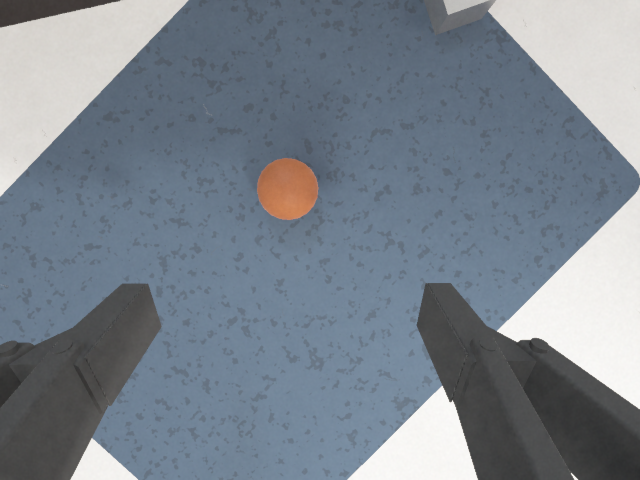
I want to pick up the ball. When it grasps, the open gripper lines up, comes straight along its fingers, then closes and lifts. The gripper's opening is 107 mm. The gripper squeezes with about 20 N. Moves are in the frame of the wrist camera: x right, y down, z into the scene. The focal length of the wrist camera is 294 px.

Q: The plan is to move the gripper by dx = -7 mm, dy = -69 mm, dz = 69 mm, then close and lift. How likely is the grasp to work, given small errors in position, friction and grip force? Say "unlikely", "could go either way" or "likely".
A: likely
